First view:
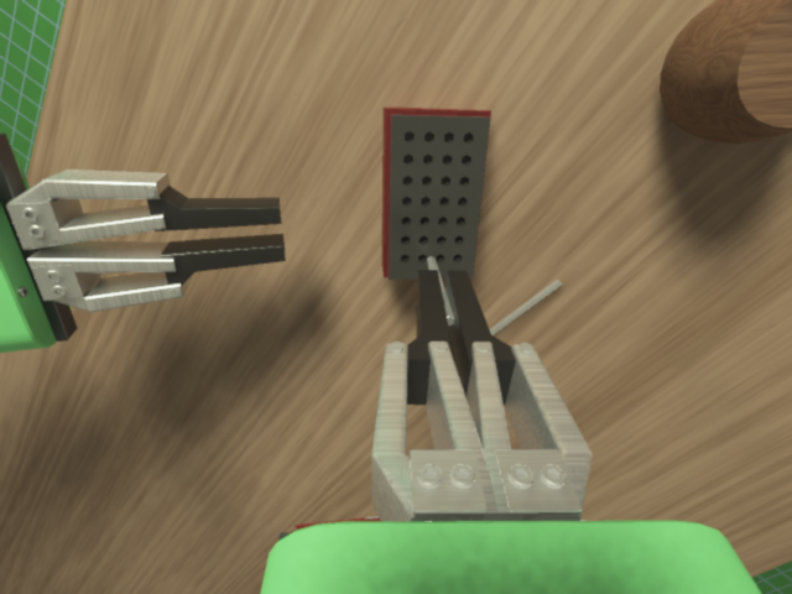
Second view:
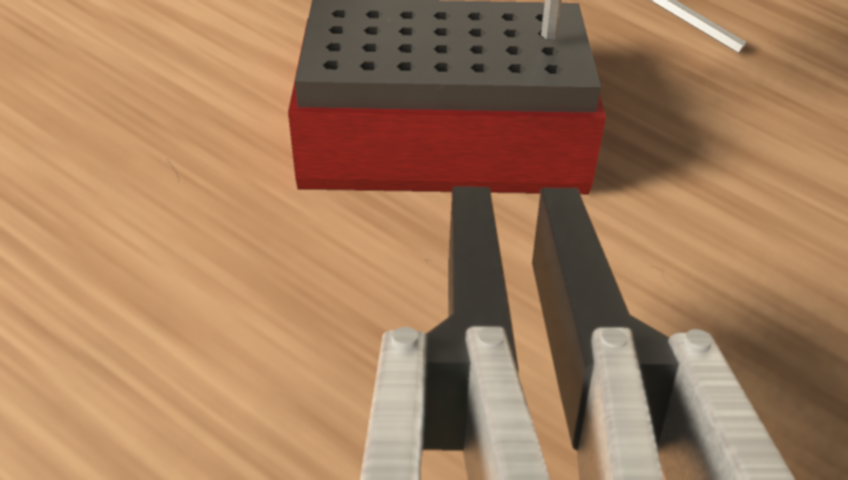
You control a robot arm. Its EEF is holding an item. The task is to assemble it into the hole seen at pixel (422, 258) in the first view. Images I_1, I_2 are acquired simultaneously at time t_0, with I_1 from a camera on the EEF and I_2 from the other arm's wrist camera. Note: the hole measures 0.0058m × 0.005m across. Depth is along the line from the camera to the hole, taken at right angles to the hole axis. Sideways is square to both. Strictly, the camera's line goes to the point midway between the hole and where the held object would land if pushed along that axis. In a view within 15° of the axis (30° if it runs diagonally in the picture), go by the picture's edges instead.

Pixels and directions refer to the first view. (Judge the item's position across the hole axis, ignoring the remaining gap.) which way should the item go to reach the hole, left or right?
left
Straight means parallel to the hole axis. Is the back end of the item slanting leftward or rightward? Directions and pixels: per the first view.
It slants leftward.
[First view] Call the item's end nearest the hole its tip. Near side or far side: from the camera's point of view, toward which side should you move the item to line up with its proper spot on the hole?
Near side
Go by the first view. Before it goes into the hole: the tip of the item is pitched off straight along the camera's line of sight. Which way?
Away from the lens
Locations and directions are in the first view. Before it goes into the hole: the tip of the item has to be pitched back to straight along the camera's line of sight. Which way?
Toward the lens
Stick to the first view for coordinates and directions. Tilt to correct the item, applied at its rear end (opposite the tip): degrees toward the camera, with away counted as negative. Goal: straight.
-2.8°
